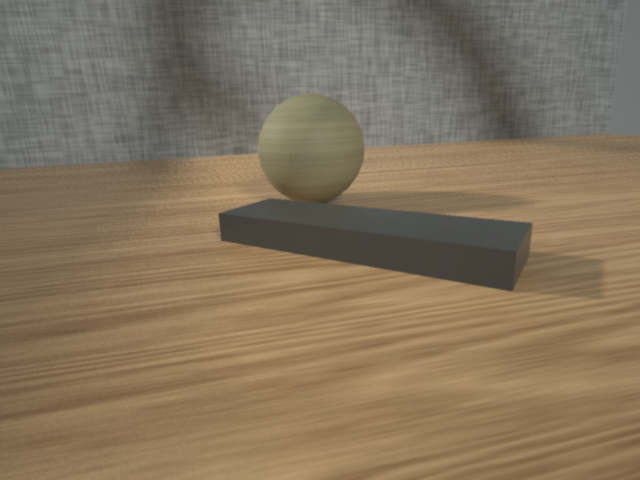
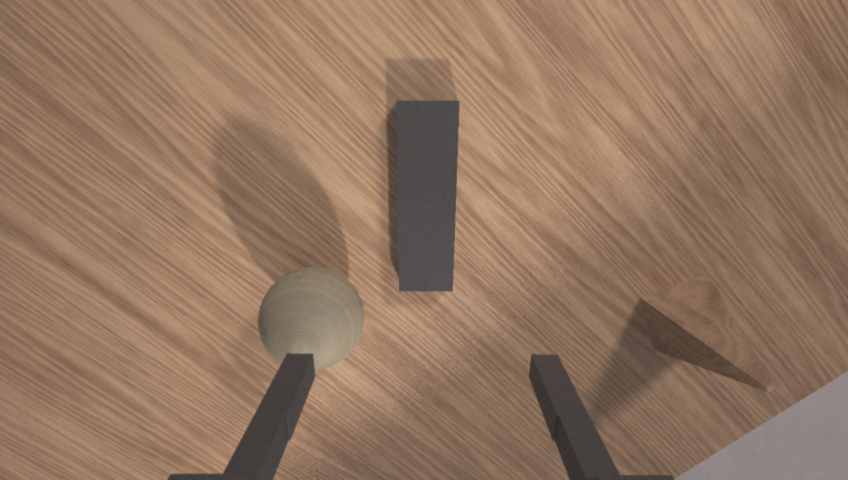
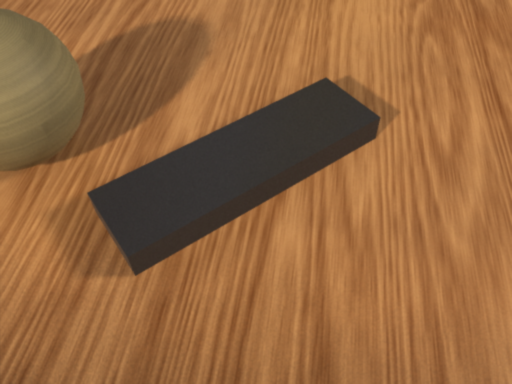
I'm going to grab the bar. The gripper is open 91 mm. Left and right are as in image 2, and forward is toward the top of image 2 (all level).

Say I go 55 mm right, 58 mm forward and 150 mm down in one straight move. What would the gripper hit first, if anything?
The bar
